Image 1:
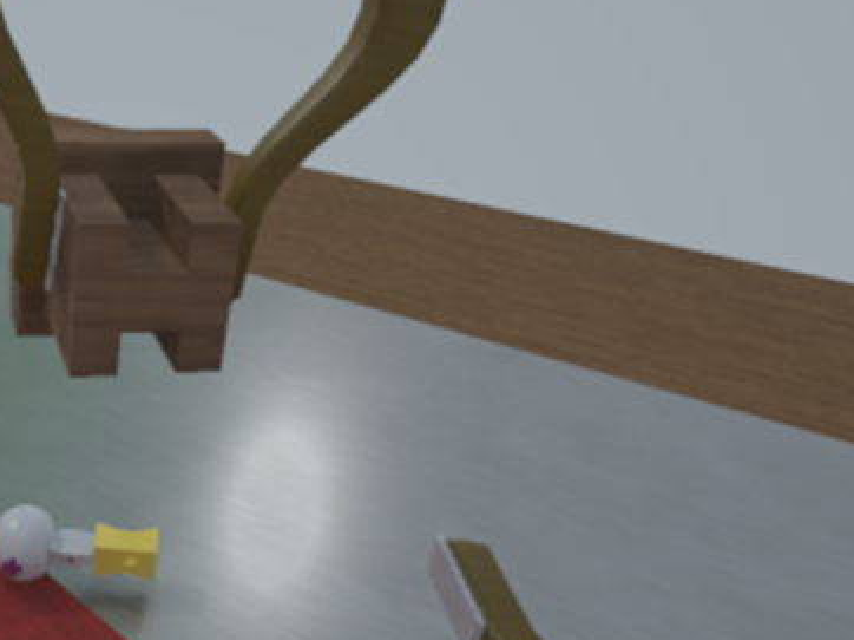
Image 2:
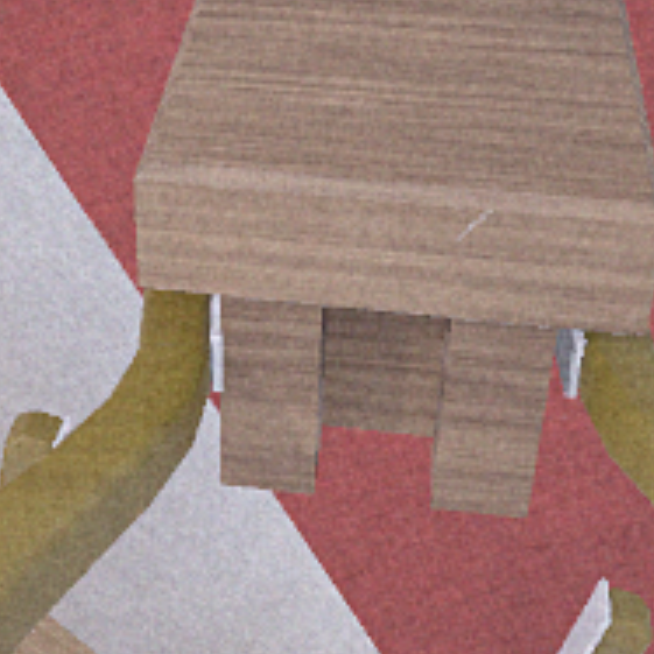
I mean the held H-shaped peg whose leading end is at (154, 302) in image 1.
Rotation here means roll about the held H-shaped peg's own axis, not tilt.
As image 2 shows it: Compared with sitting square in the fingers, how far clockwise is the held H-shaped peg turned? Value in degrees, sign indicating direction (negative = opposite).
7
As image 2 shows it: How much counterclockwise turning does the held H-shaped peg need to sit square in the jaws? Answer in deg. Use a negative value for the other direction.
7
